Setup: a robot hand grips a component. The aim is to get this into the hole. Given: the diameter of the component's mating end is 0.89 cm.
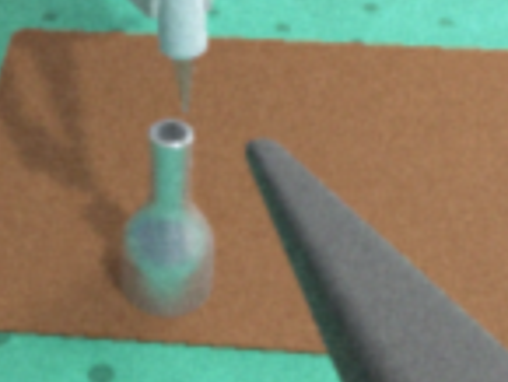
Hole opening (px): (171, 132)
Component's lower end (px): (186, 113)
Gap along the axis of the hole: 8 mm
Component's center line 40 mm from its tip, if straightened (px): (190, 12)
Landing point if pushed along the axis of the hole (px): (185, 130)

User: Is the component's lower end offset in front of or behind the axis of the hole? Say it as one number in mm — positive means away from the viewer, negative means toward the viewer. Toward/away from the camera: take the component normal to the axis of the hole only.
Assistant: 1
